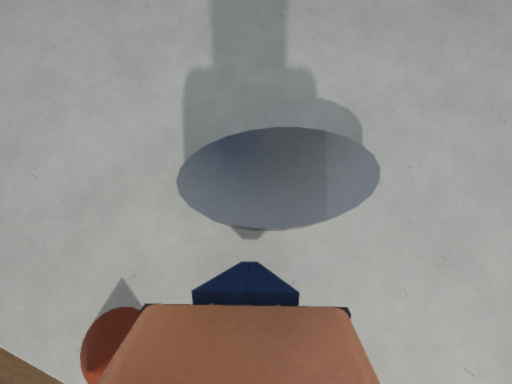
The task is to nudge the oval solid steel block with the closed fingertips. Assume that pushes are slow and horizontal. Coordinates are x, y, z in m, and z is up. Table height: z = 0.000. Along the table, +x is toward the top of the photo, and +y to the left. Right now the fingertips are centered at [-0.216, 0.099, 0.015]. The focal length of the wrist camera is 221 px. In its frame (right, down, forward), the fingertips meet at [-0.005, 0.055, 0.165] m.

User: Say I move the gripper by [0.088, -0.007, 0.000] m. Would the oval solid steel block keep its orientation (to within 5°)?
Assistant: No
